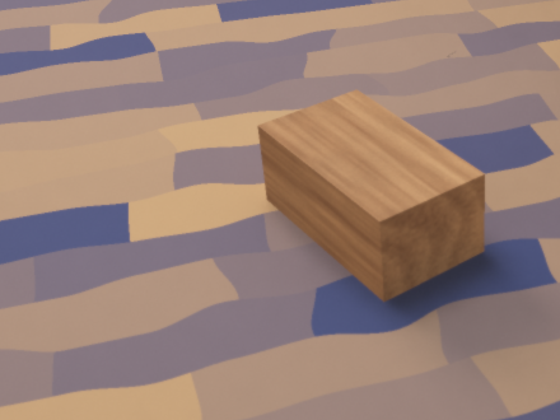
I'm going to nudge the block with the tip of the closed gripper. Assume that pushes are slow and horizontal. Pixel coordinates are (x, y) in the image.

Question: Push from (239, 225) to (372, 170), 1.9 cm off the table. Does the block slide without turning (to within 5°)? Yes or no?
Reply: Yes
